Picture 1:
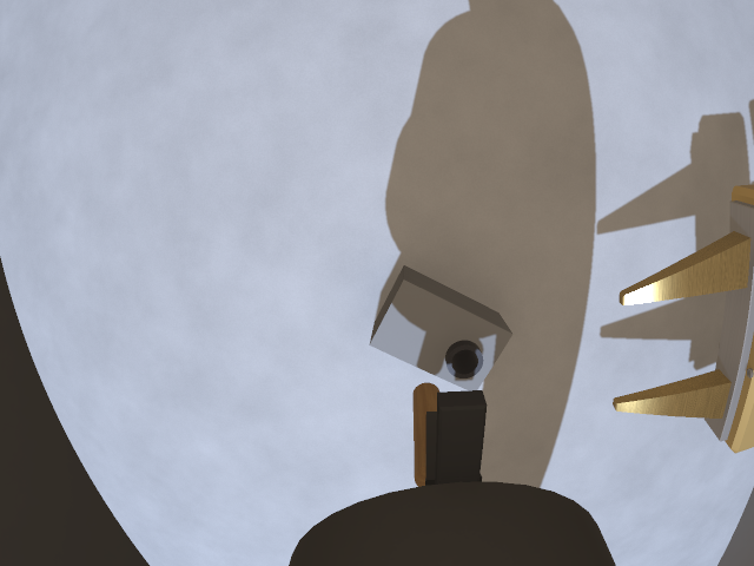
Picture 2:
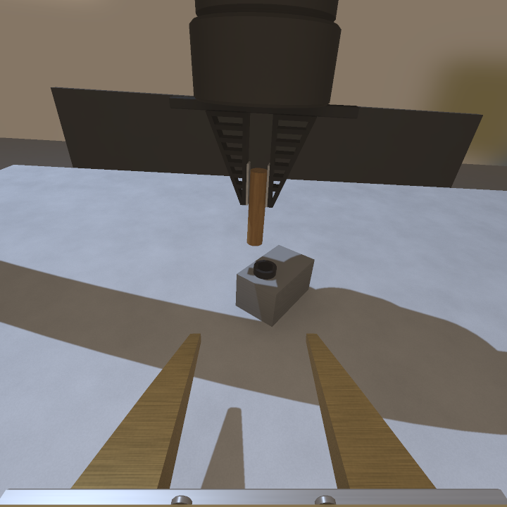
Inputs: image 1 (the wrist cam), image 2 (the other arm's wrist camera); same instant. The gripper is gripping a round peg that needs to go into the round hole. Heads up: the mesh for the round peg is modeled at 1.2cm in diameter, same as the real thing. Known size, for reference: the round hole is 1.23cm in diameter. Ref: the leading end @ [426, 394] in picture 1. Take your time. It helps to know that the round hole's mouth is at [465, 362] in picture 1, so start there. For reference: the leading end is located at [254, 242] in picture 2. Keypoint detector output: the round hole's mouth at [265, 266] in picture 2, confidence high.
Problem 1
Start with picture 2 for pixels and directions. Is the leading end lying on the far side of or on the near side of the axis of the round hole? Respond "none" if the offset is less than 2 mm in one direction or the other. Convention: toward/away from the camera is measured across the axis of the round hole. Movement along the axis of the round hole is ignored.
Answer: Far side
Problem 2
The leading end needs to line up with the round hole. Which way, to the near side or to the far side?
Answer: Near side
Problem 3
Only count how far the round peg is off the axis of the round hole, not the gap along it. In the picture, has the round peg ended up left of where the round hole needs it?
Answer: Yes
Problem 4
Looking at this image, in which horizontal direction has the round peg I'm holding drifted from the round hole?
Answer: To the left.
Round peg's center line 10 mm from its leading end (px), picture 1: [427, 406]
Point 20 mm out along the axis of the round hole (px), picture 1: [471, 383]
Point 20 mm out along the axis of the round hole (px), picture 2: [267, 242]
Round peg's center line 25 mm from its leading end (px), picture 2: [256, 212]
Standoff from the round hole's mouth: 8.7 mm
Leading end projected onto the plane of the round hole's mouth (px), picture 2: [253, 251]
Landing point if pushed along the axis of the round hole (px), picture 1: [425, 385]
